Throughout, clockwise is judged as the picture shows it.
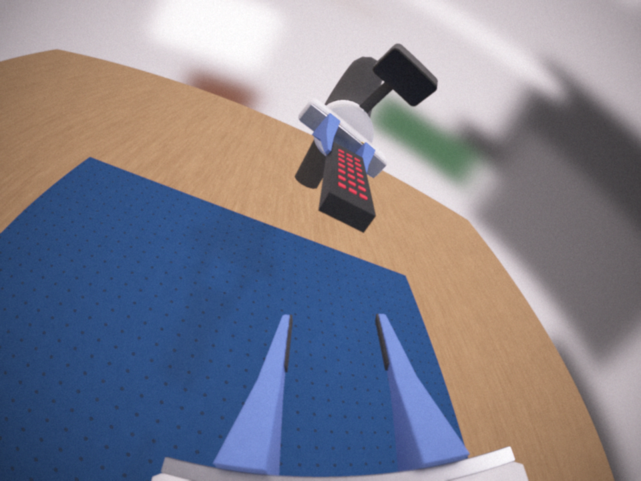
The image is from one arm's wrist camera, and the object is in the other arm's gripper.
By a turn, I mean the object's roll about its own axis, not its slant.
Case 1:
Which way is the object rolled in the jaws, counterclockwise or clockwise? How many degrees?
counterclockwise, 10.8°
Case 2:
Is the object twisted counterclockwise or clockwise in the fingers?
counterclockwise
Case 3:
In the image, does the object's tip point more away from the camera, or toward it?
toward
